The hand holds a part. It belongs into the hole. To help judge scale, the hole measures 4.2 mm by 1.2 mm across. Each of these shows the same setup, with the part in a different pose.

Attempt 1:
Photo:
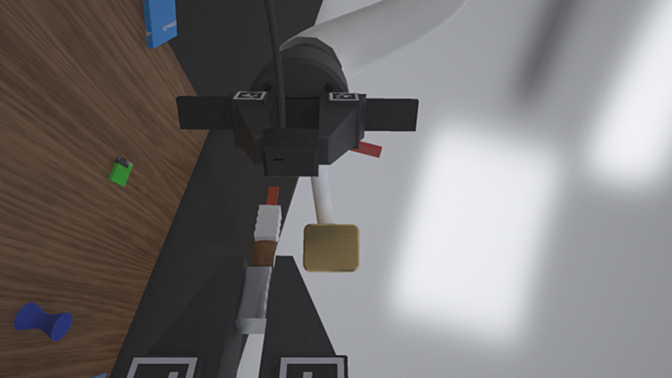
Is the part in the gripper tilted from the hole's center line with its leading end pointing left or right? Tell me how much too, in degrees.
0°

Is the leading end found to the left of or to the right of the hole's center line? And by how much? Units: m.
0.000 m

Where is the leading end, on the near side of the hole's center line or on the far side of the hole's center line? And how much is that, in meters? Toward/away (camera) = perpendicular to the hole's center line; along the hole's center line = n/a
0.000 m

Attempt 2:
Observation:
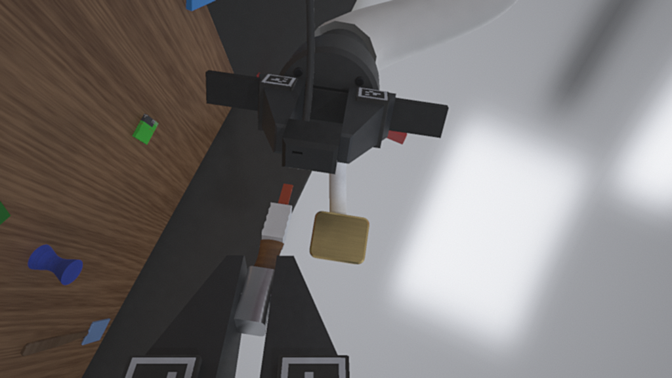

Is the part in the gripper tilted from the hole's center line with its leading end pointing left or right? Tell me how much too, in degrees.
0°

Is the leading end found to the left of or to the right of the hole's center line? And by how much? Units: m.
0.000 m

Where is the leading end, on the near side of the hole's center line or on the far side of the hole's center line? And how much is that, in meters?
0.000 m

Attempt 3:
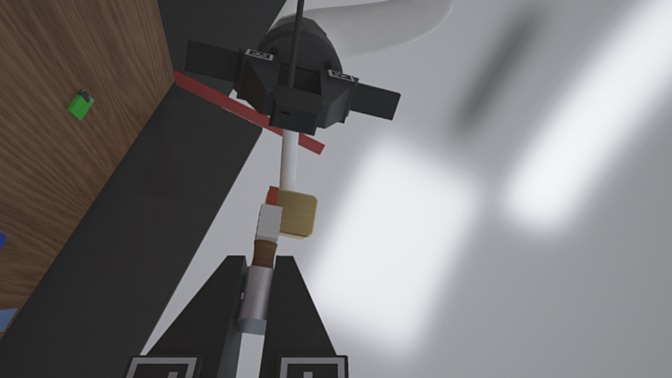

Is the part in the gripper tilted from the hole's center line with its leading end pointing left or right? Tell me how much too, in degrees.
0°

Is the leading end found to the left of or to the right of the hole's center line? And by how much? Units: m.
0.000 m

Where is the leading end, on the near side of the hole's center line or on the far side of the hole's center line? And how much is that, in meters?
0.000 m

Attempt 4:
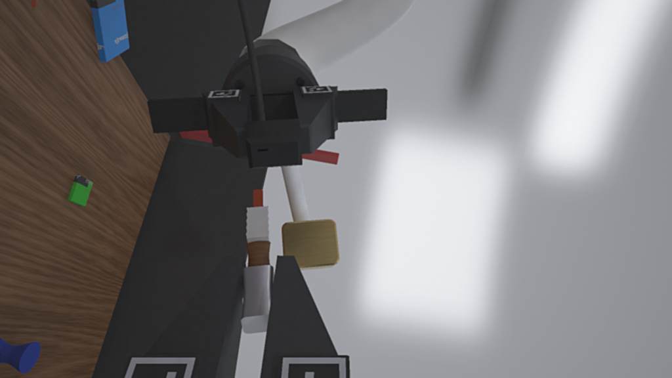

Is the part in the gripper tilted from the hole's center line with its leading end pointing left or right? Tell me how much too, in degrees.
0°

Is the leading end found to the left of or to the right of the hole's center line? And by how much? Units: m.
0.002 m left

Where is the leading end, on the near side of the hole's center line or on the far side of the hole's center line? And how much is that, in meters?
0.003 m to the far side

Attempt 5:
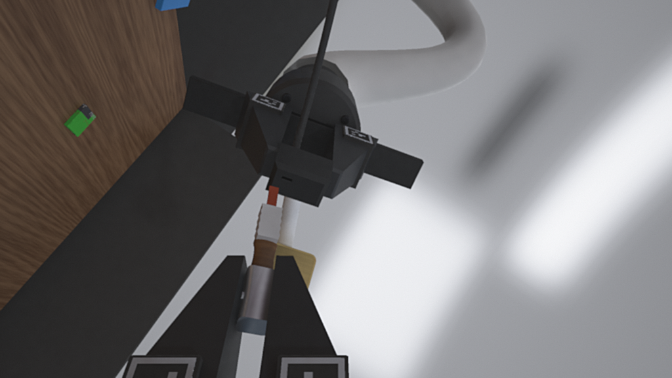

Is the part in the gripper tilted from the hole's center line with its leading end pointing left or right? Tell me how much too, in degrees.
6° left

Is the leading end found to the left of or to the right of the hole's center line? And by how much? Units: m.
0.004 m left

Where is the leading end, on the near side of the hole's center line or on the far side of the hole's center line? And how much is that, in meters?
0.000 m

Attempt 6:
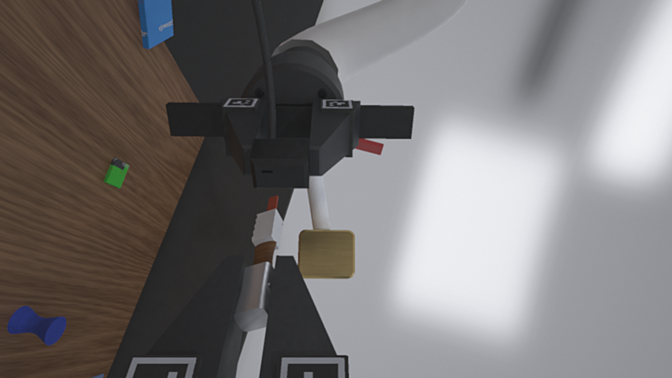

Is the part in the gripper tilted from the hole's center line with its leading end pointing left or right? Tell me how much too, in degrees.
1° right

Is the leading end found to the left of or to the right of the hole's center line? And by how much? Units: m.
0.004 m right

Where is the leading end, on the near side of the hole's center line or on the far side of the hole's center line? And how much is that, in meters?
0.003 m to the far side

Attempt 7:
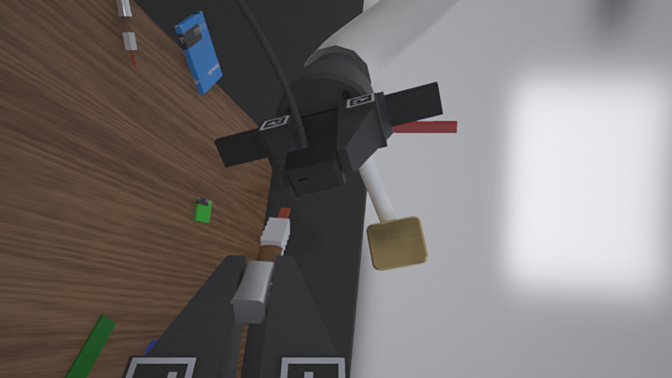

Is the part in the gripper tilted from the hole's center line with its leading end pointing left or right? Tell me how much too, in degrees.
7° right

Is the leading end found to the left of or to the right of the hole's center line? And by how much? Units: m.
0.006 m left

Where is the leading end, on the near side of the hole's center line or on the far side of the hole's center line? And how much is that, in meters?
0.002 m to the near side

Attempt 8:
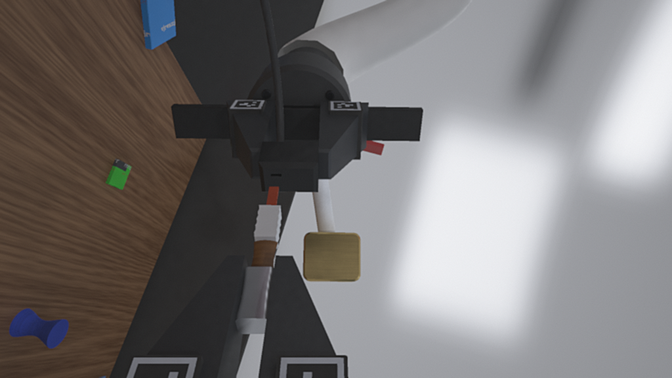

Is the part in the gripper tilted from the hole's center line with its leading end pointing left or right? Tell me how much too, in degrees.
0°

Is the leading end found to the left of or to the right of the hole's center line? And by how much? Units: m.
0.000 m

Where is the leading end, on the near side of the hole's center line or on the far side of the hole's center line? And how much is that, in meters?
0.000 m
